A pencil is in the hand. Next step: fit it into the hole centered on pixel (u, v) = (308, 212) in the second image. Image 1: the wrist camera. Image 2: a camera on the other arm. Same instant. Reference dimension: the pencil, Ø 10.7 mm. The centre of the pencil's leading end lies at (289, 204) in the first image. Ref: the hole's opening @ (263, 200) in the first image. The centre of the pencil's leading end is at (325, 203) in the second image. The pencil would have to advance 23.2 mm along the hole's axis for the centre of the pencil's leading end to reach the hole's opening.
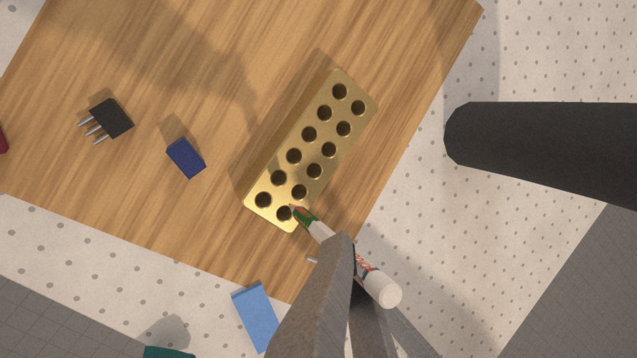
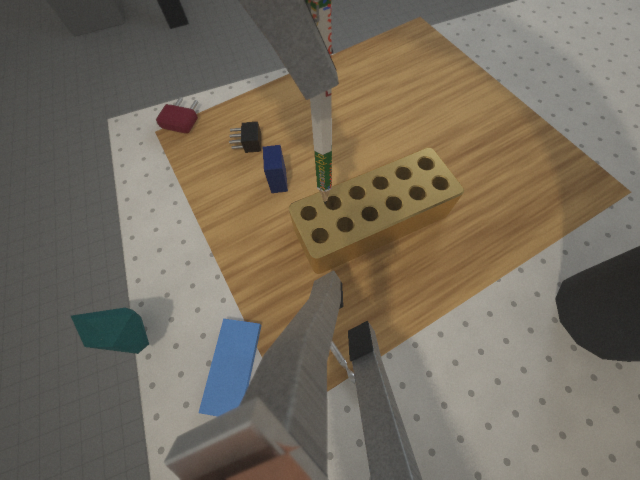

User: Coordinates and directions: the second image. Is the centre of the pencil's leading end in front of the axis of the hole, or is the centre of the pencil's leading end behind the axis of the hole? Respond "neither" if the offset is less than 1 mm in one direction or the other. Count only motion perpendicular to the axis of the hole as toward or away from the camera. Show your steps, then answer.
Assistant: The second image: leading end at (325, 203), hole at (308, 212)
The first image: leading end at (289, 204), hole at (263, 200)
Let g be the gap along the axis, d the offset away from the second image's camera, and s the offset to the right in the second image
s ≈ 13.2 mm
In the second image it looks 4.5 mm out along the axis: 0.49 g + 0.87 d - 0.05 s = 4.5
In the first image it looks 15.0 mm out along the axis: 0.31 g - 0.95 d + 0.08 s = 15.0
Solving: g = 23.2 mm, d = -7.1 mm
=> In front
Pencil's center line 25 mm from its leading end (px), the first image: (299, 212)
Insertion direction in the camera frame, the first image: [-0.34, -0.18, 0.92]
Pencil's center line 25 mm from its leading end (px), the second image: (324, 183)
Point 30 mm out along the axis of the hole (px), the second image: (305, 191)
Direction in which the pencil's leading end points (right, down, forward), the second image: [0.04, 0.40, 0.91]
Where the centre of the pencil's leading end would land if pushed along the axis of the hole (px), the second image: (325, 218)
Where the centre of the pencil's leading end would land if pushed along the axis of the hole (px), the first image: (281, 197)
